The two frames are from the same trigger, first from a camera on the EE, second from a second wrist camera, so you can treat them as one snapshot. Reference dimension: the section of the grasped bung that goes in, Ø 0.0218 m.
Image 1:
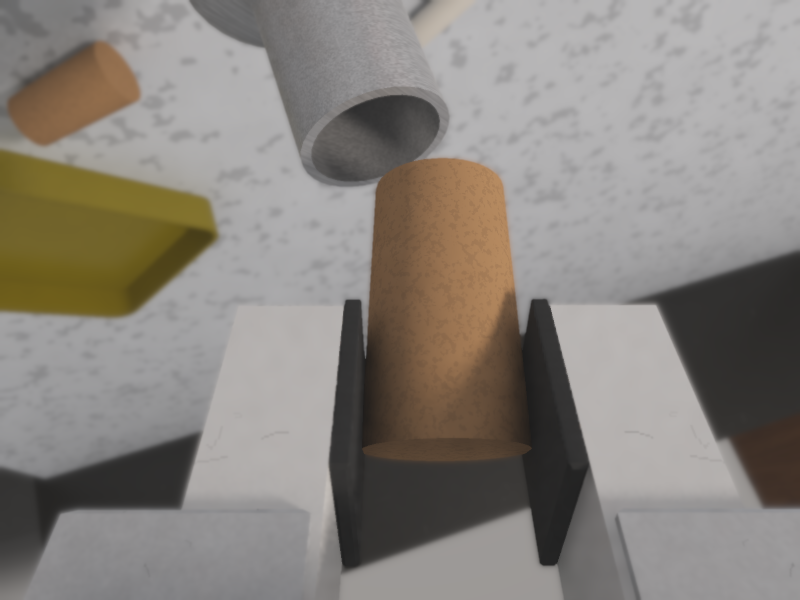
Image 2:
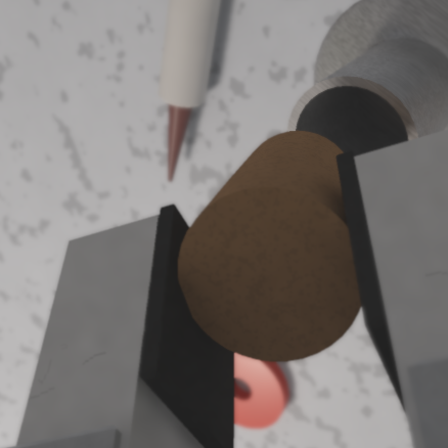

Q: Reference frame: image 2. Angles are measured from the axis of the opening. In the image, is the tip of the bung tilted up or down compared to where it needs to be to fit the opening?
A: down
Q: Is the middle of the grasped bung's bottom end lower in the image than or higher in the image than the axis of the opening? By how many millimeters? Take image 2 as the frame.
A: 4.4 mm lower
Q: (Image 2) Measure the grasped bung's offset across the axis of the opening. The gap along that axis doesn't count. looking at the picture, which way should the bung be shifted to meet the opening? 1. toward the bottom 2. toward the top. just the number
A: 2
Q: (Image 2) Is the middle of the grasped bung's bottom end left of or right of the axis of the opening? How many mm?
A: 4.8 mm left
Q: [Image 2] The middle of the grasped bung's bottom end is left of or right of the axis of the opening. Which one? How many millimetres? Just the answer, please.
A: 4.8 mm left
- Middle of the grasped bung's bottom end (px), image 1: (439, 193)
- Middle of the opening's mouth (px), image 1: (376, 141)
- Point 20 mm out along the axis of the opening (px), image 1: (414, 244)
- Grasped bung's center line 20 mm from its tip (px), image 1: (442, 312)
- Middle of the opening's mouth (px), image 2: (349, 143)
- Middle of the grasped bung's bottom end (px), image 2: (298, 185)
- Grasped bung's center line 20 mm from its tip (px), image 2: (286, 223)
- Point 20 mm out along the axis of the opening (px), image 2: (312, 180)
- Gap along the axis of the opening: 13.8 mm
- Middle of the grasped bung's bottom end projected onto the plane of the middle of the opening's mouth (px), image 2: (324, 160)
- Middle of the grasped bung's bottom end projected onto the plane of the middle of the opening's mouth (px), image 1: (411, 123)
